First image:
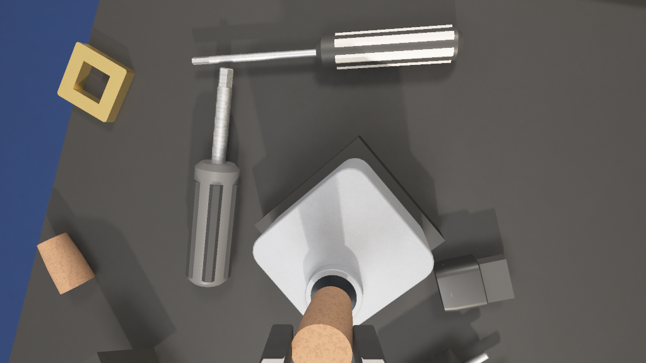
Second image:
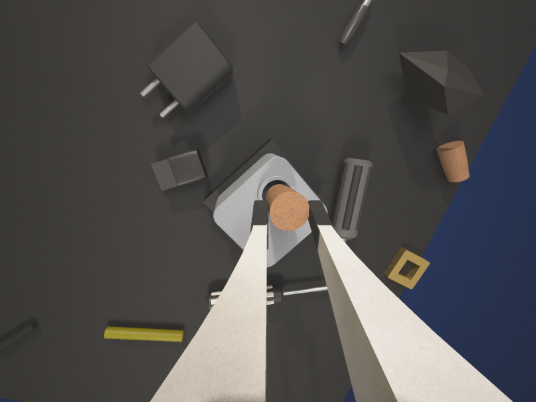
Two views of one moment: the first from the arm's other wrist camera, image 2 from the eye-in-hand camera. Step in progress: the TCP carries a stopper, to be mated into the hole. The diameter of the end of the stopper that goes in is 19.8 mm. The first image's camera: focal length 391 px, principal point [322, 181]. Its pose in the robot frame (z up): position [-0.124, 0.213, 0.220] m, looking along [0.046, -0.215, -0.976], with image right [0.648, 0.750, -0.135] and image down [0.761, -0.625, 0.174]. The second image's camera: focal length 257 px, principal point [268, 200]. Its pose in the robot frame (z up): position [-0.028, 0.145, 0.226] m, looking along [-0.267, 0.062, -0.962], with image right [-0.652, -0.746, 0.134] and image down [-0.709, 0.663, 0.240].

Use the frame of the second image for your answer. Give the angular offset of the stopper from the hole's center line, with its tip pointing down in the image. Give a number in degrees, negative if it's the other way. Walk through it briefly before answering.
Tip at [279, 197]
30 mm back along its center line: [288, 210]
If it were straight, that would be at [289, 210]
The difference has a component of 0.2 px up in the image
At about 1.83 px/mm, that's 0.2 / 1.83 = 0.1 mm
Its back end leans asin(0.1 / 30) = 0° that way
Answer: 0
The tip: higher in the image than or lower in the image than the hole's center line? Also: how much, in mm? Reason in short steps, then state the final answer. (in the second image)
Tip at [279, 197], hole at [277, 195]
Gap along the axis ≈ 6.9 mm
Pushed straight in, it lands at [277, 194]
Its miss has a component of 0.3 px up in the image
Scale that way ≈ 1.47 px/mm
Offset = 0.3 / 1.47 = 0.2 mm
Answer: higher, 0.2 mm
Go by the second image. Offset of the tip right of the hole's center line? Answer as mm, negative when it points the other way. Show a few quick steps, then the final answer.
Tip at [279, 197], hole at [277, 195]
Gap along the axis ≈ 6.9 mm
Pushed straight in, it lands at [277, 194]
Its miss has a component of 0.0 px left
Scale that way ≈ 1.48 px/mm
Offset = 0.0 / 1.48 = 0.0 mm
Answer: 0.0
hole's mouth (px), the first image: [333, 297]
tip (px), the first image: [331, 305]
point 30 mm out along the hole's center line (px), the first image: [324, 335]
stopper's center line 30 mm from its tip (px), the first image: [322, 347]
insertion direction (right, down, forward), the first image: [0.13, -0.17, 0.98]
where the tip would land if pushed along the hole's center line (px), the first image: [333, 297]
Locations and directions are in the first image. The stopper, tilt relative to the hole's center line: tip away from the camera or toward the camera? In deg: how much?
0 degrees
